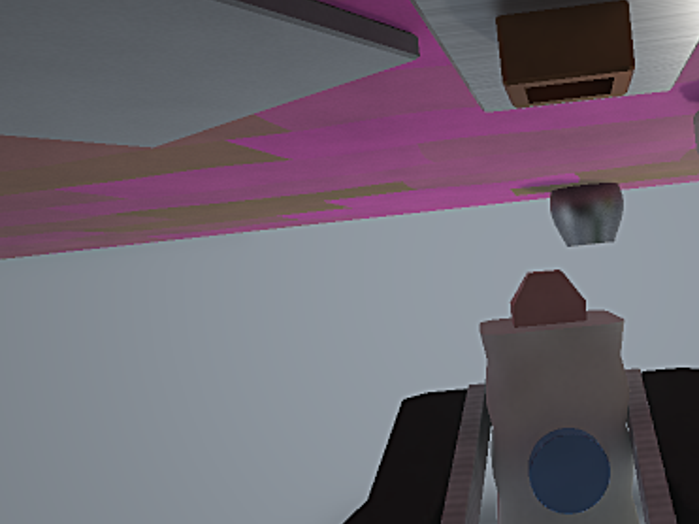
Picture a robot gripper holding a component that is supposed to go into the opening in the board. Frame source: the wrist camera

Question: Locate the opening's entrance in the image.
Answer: (569, 91)

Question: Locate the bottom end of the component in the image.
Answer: (544, 271)

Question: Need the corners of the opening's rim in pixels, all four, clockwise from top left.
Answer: (524, 87), (614, 77), (610, 93), (529, 103)

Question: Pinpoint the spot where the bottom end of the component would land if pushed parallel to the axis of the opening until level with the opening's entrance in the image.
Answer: (526, 105)

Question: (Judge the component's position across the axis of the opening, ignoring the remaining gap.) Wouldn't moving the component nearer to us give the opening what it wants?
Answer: Yes

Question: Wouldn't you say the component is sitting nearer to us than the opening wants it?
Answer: No

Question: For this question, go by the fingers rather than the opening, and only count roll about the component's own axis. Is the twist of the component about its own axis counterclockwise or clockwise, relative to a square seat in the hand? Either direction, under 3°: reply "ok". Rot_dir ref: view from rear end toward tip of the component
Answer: clockwise

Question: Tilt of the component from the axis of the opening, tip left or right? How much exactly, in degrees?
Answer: right, 1°

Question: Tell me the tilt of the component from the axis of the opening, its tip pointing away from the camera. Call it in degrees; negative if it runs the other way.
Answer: -1

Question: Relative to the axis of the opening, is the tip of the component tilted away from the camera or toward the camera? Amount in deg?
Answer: toward, 1°

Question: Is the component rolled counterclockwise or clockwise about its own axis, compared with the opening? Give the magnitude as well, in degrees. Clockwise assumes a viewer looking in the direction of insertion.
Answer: clockwise, 9°
